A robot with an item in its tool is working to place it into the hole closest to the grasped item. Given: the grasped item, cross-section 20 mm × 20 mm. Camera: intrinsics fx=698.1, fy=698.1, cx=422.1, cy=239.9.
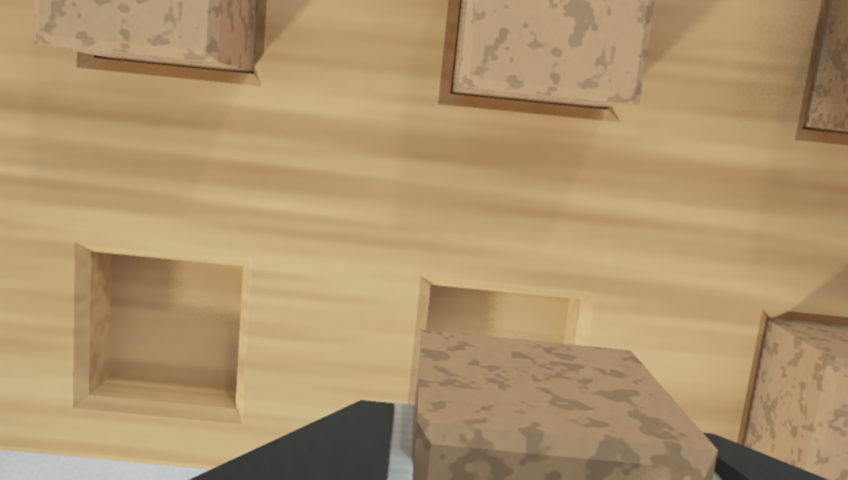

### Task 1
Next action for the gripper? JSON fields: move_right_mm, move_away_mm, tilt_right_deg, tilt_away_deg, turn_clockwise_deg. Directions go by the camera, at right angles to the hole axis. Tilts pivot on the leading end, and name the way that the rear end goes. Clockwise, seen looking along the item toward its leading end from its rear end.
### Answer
{"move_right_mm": 0.5, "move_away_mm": 3.5, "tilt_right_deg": 0, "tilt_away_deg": 0, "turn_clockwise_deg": 0}
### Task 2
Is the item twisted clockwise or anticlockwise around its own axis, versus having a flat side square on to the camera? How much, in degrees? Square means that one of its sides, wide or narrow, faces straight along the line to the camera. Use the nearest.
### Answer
20.8 degrees clockwise
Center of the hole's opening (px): [498, 367]
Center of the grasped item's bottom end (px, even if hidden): [511, 433]
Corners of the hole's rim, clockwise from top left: [430, 287], [583, 302], [562, 444], [415, 430]
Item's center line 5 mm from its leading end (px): [518, 458]
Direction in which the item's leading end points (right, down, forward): [0.01, -0.17, 0.98]
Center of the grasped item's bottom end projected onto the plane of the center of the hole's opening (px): [487, 344]
